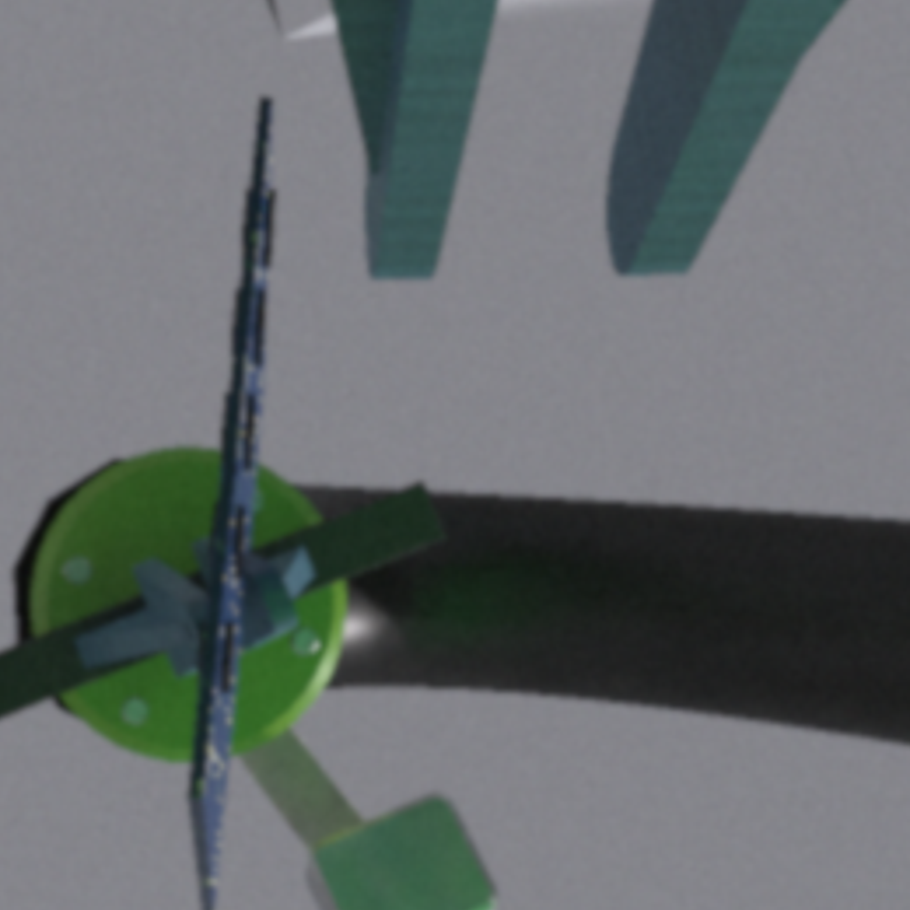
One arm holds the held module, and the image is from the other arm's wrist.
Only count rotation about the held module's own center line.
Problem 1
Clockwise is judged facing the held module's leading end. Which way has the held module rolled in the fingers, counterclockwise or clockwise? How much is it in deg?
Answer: 27.9 degrees clockwise
